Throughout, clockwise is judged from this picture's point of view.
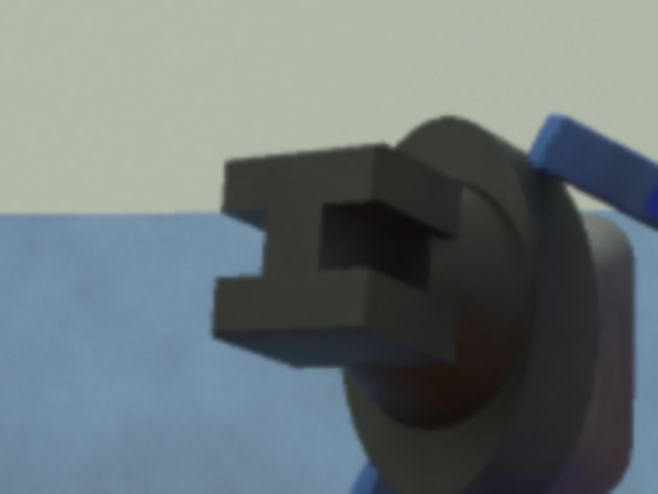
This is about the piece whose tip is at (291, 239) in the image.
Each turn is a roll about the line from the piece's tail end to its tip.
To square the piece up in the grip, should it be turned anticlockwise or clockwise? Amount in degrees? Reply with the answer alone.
29° clockwise

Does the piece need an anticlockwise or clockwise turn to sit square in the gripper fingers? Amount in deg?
29° clockwise
